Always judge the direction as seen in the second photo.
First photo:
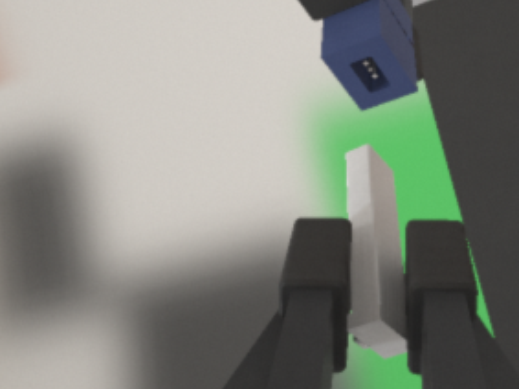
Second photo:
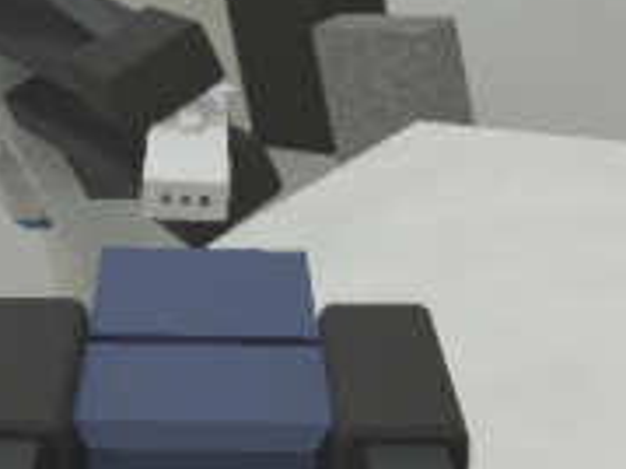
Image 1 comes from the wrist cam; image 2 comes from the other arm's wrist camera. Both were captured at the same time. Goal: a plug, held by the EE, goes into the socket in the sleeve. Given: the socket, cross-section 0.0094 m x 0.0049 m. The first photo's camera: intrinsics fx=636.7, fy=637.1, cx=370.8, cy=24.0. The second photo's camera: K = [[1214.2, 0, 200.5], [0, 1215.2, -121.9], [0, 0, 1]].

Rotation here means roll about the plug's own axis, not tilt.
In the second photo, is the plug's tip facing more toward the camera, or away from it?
toward
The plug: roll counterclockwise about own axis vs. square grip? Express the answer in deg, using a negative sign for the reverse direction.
-29
